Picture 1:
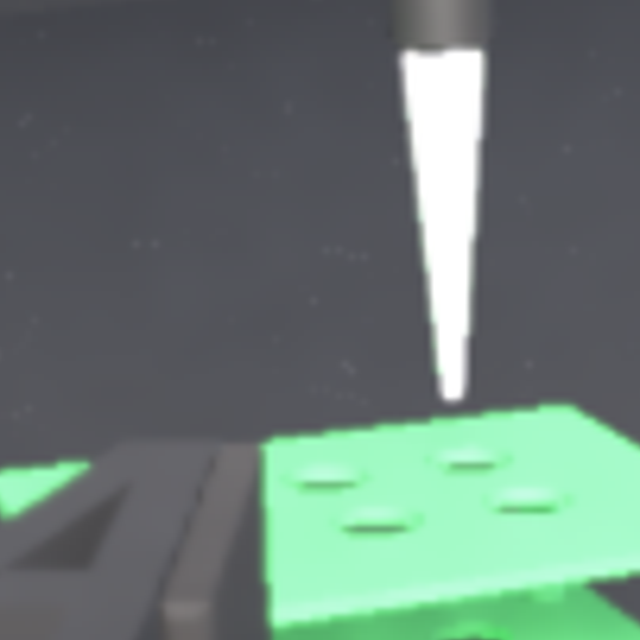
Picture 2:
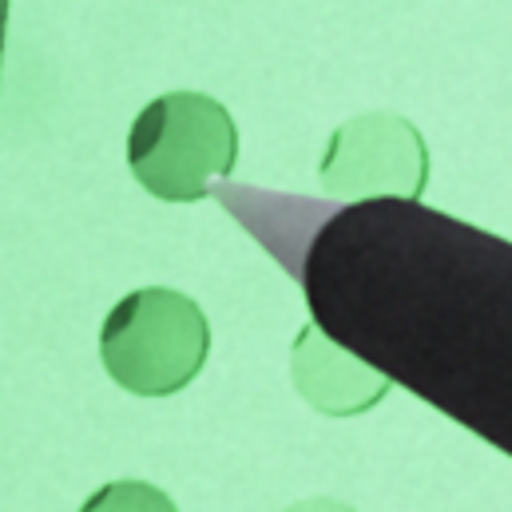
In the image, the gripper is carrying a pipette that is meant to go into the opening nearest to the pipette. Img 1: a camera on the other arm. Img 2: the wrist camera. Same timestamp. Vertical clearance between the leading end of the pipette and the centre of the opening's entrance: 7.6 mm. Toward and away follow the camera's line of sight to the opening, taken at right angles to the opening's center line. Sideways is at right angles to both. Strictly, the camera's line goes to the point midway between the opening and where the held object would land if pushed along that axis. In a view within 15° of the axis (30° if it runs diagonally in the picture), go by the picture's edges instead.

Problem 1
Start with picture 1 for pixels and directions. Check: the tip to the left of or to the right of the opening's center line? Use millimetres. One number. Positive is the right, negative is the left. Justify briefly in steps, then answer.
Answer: Tip at (452, 394), opening at (469, 460)
Gap along the axis ≈ 7.6 mm
Pushed straight in, it lands at (453, 463)
Its miss has a component of 16.1 px to the left
Scale that way ≈ 9.38 px/mm
Offset = 16.1 / 9.38 = 1.7 mm
=> -1.7
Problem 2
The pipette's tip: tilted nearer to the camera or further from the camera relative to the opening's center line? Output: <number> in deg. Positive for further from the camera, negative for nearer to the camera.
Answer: -2
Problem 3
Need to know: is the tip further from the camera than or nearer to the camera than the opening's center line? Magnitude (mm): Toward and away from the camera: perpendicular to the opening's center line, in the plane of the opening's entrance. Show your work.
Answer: Picture 1: tip at (452, 394), opening at (469, 460)
Picture 2: tip at (214, 185), opening at (182, 146)
Let g be the gap along the axis, d the offset away from picture 1's camera, and s the offset to the right in picture 1
s ≈ -1.7 mm
In picture 1 it looks 7.0 mm out along the axis: 0.96 g + 0.28 d = 7.0
In picture 2 it looks 3.4 mm out along the axis: 0.32 g - 0.94 d + 0.07 s = 3.4
Solving: g = 7.6 mm, d = -1.1 mm
=> nearer, 1.1 mm
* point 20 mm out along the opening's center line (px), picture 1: (467, 277)
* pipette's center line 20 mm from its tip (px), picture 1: (446, 208)
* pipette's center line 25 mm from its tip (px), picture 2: (319, 241)
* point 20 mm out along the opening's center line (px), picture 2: (265, 183)
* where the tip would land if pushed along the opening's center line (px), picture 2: (184, 171)
